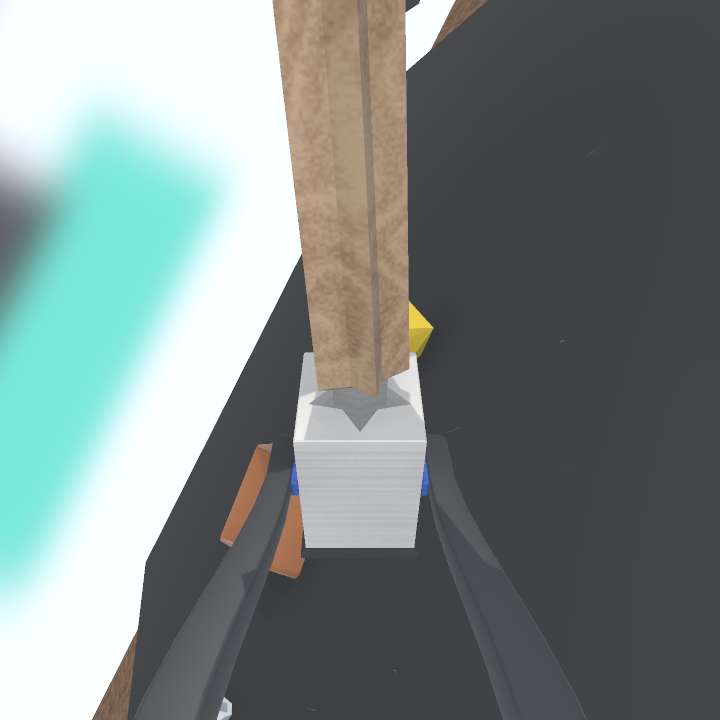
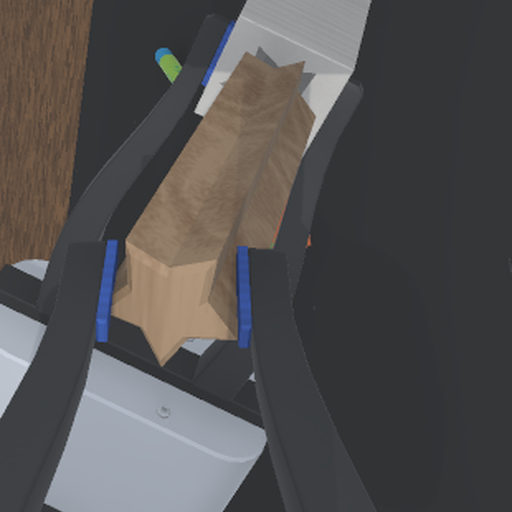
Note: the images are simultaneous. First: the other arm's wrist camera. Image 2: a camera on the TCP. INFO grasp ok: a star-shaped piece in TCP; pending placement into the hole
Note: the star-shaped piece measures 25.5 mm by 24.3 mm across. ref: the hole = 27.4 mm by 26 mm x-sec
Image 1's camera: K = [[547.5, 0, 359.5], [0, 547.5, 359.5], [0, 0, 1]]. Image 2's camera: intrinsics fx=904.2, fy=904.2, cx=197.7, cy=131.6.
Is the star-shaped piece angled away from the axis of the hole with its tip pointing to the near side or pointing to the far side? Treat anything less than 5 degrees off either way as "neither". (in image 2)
far side

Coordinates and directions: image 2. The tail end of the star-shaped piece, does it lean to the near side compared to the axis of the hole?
yes

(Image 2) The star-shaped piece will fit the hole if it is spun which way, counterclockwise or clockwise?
clockwise

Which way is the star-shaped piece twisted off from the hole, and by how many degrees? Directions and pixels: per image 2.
Counterclockwise, 19°

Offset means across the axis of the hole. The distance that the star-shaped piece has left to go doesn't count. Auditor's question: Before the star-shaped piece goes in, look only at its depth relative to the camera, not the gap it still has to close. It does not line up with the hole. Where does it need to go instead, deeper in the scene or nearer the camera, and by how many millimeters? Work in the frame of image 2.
Deeper in the scene, 2.6 mm

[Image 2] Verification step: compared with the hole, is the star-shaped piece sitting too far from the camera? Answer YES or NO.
NO

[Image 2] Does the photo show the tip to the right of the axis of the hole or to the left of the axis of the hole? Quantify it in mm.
0.3 mm right
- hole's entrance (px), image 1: (359, 392)
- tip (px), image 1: (359, 375)
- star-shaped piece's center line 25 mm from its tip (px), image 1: (354, 290)
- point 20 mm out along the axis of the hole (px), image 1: (359, 334)
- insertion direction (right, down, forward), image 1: [0.00, 0.76, 0.65]
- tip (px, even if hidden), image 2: (271, 92)
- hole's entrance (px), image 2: (270, 92)
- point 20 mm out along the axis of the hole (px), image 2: (255, 132)
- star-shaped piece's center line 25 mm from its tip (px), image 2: (253, 129)
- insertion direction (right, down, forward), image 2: [0.26, -0.54, 0.80]
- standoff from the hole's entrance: 3.9 mm
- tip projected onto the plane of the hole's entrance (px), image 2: (274, 85)
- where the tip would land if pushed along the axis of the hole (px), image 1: (359, 385)
